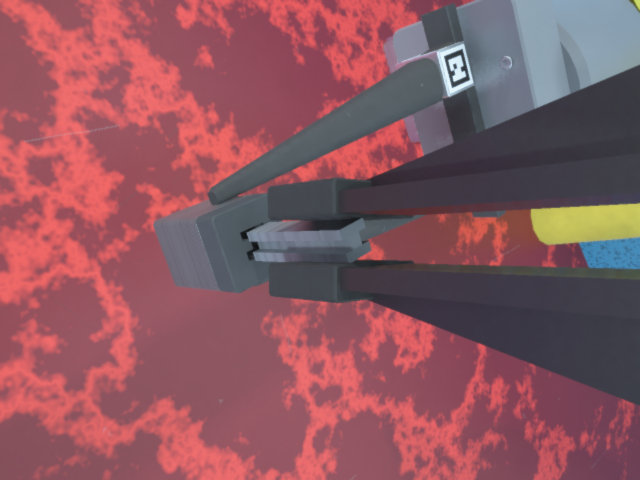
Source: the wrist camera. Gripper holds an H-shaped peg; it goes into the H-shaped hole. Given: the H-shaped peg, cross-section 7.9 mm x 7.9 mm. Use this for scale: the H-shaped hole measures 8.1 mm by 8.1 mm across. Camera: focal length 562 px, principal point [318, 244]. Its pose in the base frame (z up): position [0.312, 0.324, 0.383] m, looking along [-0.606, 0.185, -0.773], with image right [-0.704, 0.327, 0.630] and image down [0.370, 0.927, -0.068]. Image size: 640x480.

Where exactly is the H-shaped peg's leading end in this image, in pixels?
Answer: [262, 241]

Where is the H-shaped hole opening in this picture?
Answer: [256, 241]

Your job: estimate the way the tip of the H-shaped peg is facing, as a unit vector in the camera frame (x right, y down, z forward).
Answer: [-0.67, 0.00, 0.74]

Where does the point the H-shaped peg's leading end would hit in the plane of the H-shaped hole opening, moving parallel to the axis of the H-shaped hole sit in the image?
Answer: [256, 241]

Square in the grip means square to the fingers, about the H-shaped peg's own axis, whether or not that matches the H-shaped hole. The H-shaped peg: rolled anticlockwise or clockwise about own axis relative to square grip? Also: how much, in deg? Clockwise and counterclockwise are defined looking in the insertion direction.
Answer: anticlockwise, 21 degrees

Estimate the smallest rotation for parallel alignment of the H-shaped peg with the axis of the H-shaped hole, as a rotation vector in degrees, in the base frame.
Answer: [0, 0, 0]

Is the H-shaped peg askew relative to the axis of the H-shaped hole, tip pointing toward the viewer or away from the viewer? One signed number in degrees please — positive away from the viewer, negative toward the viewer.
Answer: 0

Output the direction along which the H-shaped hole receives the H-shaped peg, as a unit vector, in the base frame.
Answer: [0.03, -0.08, -1.00]

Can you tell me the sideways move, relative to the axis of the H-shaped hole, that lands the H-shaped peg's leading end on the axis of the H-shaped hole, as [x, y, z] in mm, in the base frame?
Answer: [0.0, 0.0, 0.0]

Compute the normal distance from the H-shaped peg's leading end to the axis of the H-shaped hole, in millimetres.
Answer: 0.0 mm
